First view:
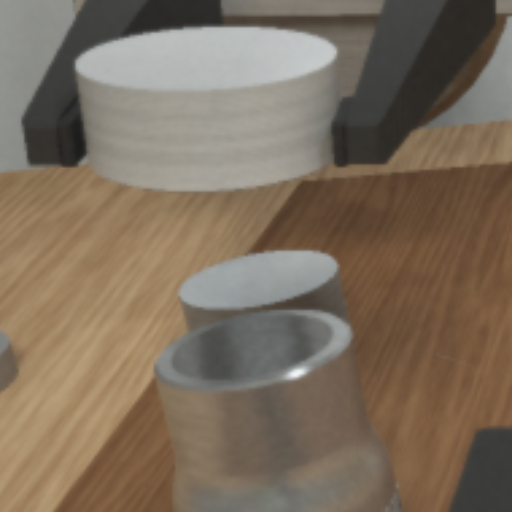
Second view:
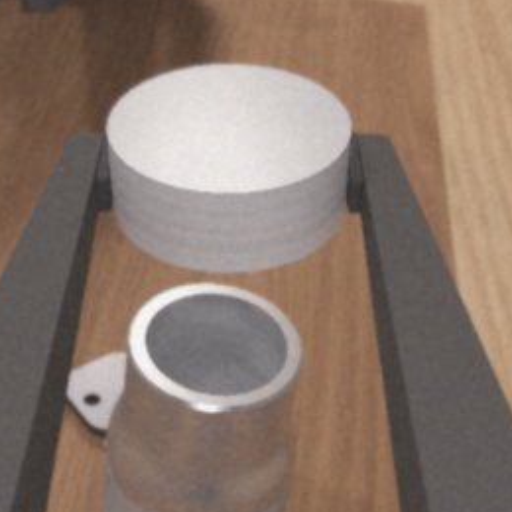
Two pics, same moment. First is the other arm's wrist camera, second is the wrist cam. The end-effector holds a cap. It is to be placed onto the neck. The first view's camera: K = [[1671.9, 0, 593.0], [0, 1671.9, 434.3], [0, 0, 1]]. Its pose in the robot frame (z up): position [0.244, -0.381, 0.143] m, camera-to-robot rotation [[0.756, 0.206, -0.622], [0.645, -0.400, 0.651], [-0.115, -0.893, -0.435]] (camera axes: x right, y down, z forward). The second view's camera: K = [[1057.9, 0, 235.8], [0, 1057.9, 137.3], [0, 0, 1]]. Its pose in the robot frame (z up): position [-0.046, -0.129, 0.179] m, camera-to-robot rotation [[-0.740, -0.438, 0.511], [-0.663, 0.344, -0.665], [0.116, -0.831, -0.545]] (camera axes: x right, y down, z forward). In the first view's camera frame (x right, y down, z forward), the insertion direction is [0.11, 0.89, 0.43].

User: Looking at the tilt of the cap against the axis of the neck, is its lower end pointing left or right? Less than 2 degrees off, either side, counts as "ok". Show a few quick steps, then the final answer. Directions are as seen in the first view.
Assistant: Lower end at (217, 153)
10 mm back along its center line: (210, 87)
If it were straight, that would be at (203, 87)
The difference has a component of 7.5 px right
At about 6.93 px/mm, that's 7.5 / 6.93 = 1.1 mm
Its top leans asin(1.1 / 10) = 6° that way, so its lower end points left
Answer: Left
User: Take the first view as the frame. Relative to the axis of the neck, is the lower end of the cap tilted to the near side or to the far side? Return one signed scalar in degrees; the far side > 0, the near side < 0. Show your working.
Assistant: If it were straight, the cap would be seen about 76° from end-on
It's seen about 73° from end-on
Its top leans 76 - 73 = 3° to the near side, so its lower end points to the far side
Answer: 3
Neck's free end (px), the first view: (252, 345)
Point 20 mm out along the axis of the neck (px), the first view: (225, 225)
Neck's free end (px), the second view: (216, 341)
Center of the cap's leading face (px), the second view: (229, 199)
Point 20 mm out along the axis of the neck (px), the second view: (228, 254)
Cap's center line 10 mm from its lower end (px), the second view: (229, 147)
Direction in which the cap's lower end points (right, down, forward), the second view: [0.00, 0.85, 0.53]
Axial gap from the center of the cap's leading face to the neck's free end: 31.2 mm
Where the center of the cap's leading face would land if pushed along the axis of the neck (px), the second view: (209, 341)
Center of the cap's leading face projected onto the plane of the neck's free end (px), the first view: (259, 345)
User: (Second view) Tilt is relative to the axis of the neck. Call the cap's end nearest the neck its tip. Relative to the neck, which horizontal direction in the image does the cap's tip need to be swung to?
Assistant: Left
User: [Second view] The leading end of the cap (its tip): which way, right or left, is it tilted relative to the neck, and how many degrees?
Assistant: Right, 7°
